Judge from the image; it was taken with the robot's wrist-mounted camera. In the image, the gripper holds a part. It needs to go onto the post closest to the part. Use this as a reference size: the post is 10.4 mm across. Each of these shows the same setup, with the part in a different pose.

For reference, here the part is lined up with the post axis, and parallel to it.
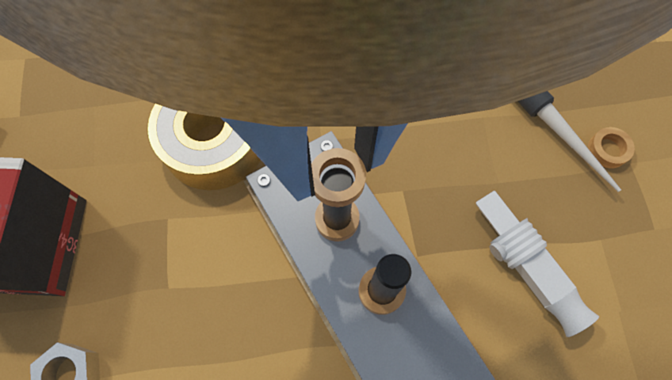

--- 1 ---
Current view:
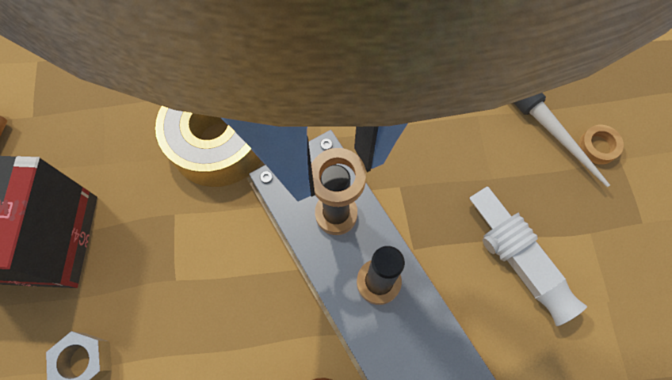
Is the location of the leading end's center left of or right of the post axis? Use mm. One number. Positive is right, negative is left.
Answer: +0.9

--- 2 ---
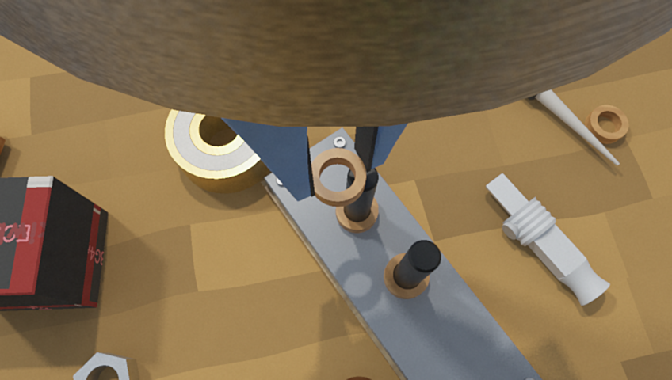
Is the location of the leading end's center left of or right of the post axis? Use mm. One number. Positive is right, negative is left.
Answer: -7.9
